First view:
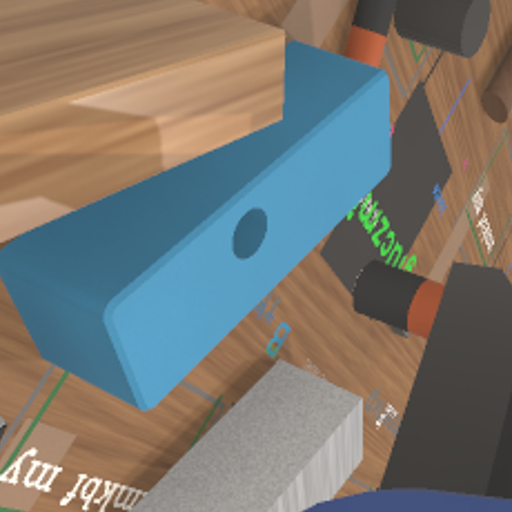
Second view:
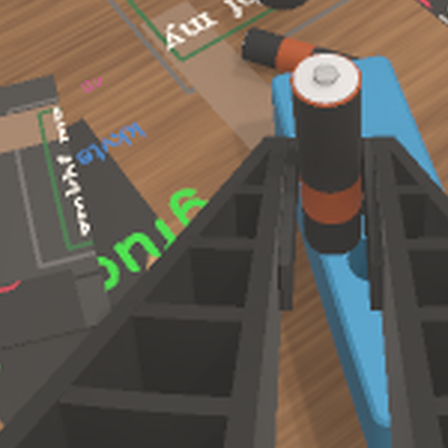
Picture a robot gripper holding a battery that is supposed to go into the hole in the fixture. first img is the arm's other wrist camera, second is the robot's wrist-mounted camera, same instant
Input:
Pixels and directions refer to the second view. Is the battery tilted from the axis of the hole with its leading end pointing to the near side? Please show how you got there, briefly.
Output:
If it were straight, the battery would be seen about 29° from end-on
It's seen about 31° from end-on
Its back end leans 31 - 29 = 2° to the far side, so its leading end points to the near side
Final answer: yes
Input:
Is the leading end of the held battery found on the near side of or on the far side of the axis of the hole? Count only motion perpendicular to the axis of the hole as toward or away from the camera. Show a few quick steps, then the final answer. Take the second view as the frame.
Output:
The second view: leading end at [333, 232], hole at [373, 258]
The first view: leading end at [365, 285], hole at [250, 233]
Let g be the gap along the axis, d the offset away from the second view's camera, and s the offset to the right in the second view
s ≈ -8.3 mm
In the second view it looks 4.3 mm out along the axis: 0.46 g + 0.89 d + 0.04 s = 4.3
In the first view it looks 22.8 mm out along the axis: 0.85 g + 0.45 d + 0.29 s = 22.8
Solving: g = 37.0 mm, d = -13.9 mm
Final answer: near side
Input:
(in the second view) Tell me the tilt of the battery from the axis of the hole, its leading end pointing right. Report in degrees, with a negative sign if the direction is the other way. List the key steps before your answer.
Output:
Leading end at [333, 232]
30 mm back along its center line: [328, 135]
If it were straight, that would be at [333, 141]
The difference has a component of 5.2 px left
At about 6.4 px/mm, that's 5.2 / 6.4 = 0.8 mm
Its back end leans asin(0.8 / 30) = 2° that way, so its leading end points right
Final answer: 2
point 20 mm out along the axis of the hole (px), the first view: [326, 266]
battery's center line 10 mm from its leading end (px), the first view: [412, 303]
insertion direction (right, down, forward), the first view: [-0.88, -0.37, 0.29]
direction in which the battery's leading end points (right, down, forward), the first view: [-0.90, -0.33, 0.27]
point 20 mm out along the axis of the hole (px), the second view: [377, 215]
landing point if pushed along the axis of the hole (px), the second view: [333, 312]
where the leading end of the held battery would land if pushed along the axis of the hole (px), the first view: [207, 218]
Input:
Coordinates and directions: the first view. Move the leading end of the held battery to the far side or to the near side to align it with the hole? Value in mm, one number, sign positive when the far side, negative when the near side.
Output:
16.3
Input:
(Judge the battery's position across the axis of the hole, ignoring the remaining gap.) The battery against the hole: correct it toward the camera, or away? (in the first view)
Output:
away
